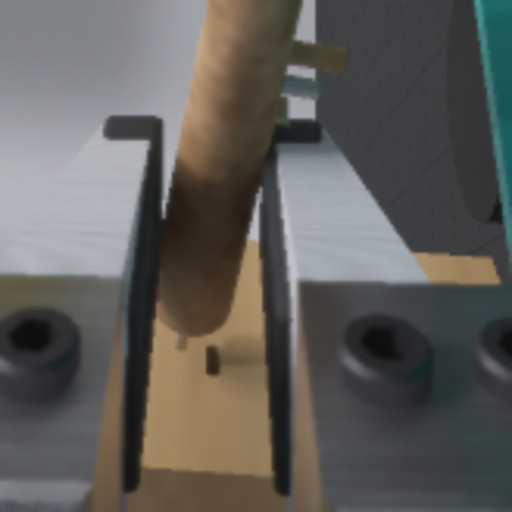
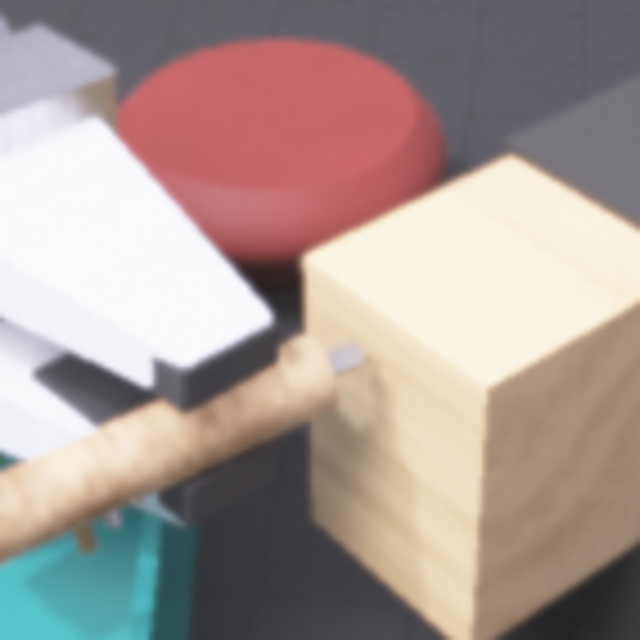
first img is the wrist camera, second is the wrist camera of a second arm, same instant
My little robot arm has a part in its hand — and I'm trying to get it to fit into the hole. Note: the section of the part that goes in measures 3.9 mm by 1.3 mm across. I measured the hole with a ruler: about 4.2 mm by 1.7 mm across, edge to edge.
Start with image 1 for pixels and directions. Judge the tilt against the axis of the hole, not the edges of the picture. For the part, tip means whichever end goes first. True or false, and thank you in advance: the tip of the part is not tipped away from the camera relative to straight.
False
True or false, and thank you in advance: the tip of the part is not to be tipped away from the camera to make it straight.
True
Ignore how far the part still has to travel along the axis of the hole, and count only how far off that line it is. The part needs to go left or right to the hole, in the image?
Right
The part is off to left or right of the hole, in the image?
Left
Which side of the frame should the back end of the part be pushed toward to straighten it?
Left
